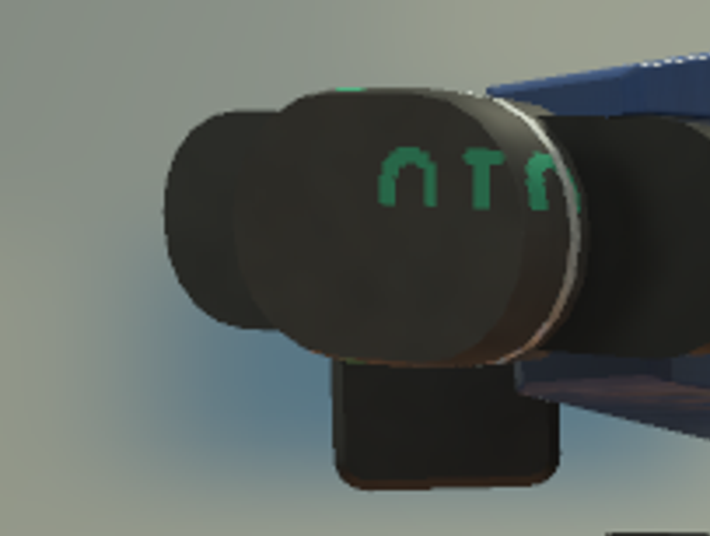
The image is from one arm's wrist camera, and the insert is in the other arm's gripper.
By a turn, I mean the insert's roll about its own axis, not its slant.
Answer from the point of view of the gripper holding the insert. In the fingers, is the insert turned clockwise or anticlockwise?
anticlockwise
